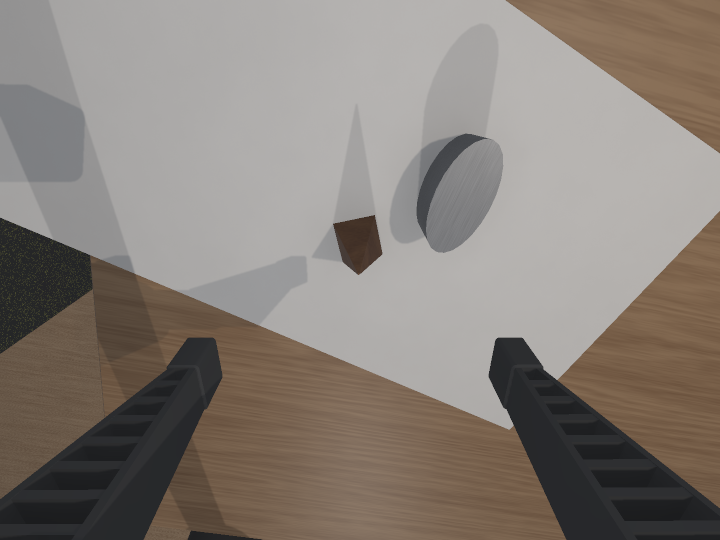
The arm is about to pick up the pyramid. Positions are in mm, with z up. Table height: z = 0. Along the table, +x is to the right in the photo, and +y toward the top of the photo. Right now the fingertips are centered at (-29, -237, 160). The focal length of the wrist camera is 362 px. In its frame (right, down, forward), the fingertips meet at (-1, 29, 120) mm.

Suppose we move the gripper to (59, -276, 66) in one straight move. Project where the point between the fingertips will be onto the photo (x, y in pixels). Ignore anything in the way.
(500, 311)

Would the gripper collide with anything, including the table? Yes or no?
No

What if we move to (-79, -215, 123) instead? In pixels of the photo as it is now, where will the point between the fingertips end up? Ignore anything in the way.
(231, 256)

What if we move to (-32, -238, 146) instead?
(349, 337)

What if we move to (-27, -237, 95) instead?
(361, 274)

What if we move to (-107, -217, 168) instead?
(84, 321)

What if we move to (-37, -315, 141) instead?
(340, 467)

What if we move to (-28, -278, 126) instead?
(360, 383)

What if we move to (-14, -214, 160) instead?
(406, 296)

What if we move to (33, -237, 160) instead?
(541, 356)
